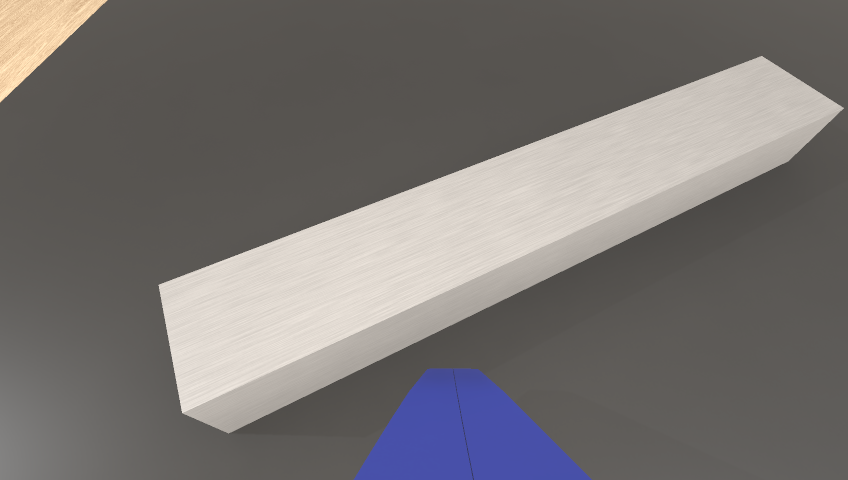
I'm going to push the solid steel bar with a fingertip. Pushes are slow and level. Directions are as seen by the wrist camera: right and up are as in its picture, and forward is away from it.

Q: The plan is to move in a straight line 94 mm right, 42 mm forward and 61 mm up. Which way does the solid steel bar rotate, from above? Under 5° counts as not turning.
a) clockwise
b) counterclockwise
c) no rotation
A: c
